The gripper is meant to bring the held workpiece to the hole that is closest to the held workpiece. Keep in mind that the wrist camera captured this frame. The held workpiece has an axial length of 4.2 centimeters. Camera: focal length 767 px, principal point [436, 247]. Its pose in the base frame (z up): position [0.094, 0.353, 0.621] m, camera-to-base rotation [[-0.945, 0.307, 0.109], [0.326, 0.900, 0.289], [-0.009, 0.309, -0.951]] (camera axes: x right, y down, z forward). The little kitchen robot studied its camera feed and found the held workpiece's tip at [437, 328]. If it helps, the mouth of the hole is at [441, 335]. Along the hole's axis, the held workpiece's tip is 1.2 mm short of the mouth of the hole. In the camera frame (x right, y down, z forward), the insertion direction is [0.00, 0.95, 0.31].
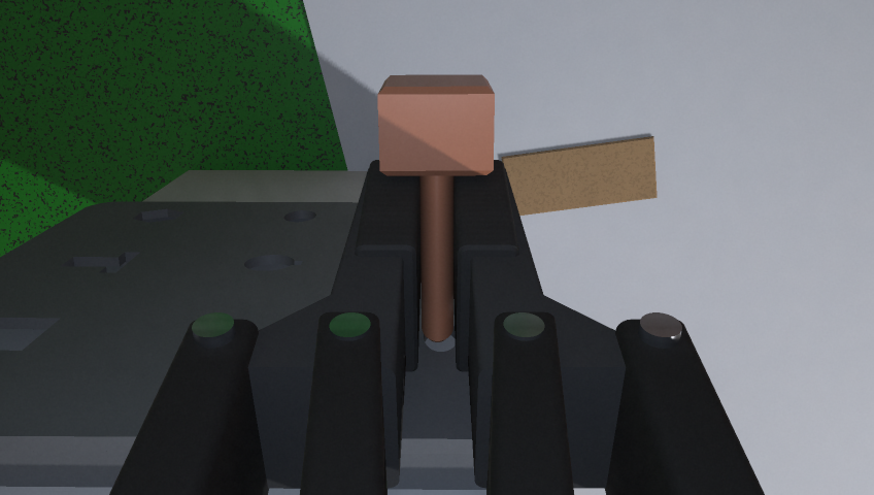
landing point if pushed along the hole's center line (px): [437, 334]
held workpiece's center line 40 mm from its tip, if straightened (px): [438, 94]
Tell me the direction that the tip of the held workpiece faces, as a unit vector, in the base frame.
[0.32, 0.95, -0.02]
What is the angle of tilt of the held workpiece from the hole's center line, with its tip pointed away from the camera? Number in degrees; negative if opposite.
1
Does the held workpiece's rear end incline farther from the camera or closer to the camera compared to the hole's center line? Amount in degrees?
closer, 1°
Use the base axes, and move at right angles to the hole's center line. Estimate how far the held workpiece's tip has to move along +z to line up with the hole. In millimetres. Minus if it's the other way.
0.5
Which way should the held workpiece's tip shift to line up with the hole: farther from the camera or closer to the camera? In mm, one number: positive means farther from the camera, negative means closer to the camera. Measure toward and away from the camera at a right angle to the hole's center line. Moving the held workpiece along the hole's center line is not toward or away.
-0.5
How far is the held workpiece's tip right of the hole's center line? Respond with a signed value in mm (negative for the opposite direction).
-0.6
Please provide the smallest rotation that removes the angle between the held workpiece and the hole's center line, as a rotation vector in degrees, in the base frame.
[1, 0, 0]
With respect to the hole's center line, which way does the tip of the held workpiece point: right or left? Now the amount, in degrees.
0°
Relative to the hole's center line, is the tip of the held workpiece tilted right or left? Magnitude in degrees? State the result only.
0°
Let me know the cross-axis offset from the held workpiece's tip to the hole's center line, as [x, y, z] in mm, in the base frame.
[-0.6, 0.2, 0.5]
